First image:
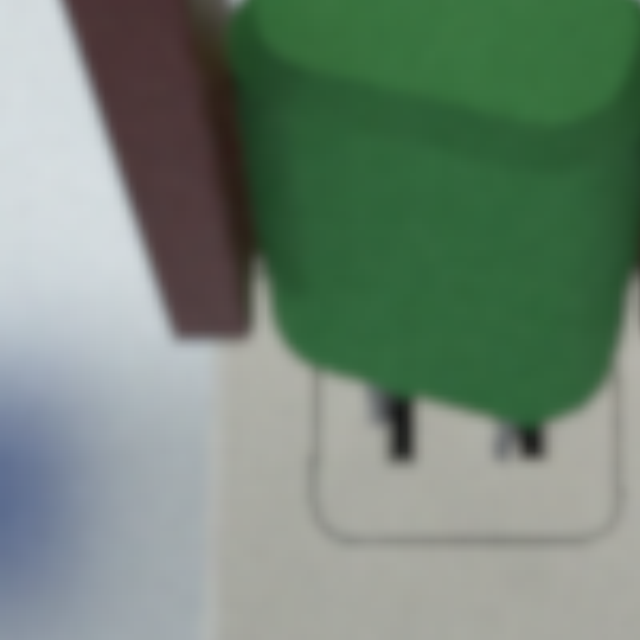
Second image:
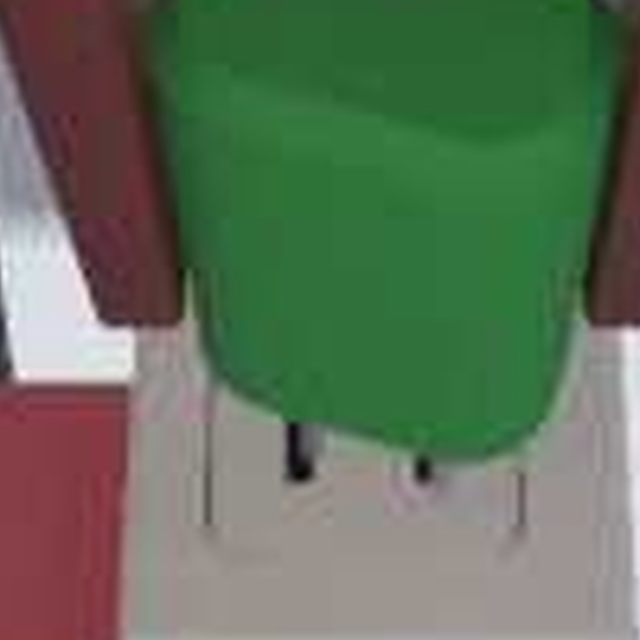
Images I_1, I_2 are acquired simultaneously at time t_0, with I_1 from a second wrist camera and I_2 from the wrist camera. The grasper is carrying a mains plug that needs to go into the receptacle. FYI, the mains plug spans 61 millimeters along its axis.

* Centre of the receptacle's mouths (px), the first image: (466, 426)
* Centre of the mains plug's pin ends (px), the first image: (447, 418)
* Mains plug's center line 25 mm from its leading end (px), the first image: (447, 284)
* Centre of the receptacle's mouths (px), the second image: (364, 449)
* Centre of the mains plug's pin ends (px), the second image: (384, 451)
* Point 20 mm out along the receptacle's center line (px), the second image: (365, 319)
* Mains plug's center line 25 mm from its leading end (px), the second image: (384, 311)
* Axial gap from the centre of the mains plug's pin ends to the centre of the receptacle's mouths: 0.6 mm
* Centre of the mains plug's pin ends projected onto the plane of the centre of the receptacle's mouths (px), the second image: (384, 454)
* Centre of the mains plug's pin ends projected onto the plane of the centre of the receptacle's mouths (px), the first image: (447, 421)
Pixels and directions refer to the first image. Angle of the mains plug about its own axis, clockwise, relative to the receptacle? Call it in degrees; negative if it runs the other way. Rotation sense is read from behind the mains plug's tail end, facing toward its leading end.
18
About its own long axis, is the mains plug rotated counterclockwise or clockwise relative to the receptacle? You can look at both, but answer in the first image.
Clockwise
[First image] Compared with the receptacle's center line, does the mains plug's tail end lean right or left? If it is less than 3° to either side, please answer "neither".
neither
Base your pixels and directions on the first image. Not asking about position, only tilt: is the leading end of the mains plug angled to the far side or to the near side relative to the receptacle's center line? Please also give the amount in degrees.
6° to the near side
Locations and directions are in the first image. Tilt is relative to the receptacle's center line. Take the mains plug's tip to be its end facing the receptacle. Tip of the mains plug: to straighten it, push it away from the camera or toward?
Away
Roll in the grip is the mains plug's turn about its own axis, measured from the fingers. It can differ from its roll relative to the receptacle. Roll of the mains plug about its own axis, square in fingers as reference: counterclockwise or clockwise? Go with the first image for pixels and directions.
Clockwise
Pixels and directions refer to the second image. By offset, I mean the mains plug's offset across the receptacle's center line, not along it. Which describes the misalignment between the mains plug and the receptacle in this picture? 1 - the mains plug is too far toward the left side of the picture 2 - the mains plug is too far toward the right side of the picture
2
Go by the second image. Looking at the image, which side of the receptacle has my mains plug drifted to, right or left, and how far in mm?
Right, 1.8 mm
